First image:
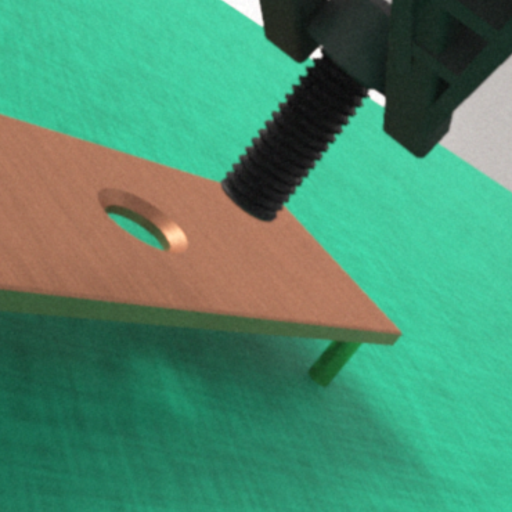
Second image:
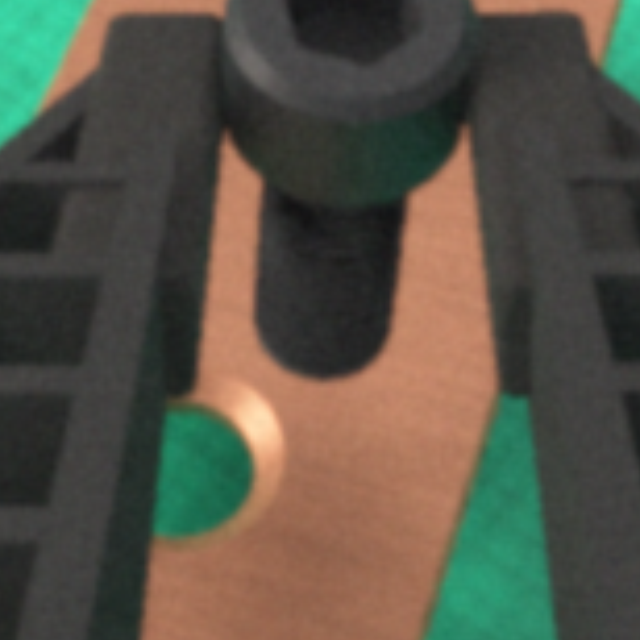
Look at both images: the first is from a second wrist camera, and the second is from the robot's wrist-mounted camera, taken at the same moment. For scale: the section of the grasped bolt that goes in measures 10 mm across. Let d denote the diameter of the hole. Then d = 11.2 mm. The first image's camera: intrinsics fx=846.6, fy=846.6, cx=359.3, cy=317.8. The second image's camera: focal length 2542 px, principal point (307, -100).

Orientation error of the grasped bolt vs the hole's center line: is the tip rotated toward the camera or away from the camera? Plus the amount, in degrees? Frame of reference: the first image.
Away, 1°
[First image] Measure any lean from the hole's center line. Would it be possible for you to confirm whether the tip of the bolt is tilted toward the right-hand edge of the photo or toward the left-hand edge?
It is tilted toward the left-hand edge.
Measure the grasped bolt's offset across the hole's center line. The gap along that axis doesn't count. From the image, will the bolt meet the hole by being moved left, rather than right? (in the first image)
Yes
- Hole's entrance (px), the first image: (143, 220)
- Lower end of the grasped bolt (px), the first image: (246, 201)
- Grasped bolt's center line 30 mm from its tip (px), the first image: (372, 36)
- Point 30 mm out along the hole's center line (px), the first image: (255, 53)
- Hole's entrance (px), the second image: (179, 456)
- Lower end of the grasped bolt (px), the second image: (321, 324)
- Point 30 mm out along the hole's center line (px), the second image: (169, 217)
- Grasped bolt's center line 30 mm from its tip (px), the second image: (348, 57)
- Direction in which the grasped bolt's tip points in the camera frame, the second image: [-0.05, 0.67, 0.74]
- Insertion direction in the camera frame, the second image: [-0.02, 0.67, 0.74]
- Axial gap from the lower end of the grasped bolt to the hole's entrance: 12 mm
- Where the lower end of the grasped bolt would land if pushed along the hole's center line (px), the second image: (318, 411)
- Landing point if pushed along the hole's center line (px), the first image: (203, 261)
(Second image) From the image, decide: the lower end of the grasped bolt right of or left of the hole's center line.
Right
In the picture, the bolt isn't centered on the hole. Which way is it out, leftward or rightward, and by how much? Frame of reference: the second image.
Rightward, 10 mm
